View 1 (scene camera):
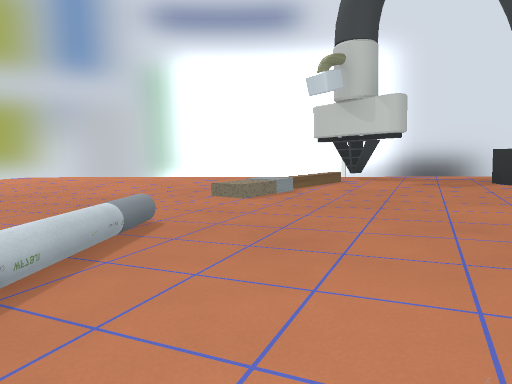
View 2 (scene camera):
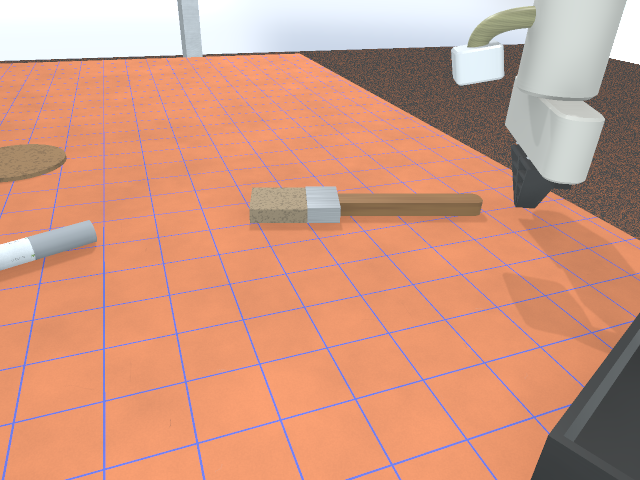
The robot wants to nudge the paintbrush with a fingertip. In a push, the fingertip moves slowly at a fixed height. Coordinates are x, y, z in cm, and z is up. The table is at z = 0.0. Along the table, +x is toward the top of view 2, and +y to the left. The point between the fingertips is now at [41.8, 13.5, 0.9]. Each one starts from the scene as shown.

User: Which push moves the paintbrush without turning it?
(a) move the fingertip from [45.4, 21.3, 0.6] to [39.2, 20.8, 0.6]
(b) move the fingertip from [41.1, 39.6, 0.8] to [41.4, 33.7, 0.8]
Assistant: (b)

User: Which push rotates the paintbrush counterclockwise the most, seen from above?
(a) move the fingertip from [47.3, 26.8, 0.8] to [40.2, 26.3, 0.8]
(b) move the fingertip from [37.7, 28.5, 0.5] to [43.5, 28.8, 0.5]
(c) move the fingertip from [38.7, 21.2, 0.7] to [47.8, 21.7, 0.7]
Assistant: (c)

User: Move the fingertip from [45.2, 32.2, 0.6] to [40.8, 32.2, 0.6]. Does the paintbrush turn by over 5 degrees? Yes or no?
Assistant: Yes

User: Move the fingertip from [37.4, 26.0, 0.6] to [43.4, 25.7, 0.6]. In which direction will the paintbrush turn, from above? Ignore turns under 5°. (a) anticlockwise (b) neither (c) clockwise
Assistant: a

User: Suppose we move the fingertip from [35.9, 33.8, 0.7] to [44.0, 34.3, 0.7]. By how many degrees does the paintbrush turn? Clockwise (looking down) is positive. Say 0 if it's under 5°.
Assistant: 27
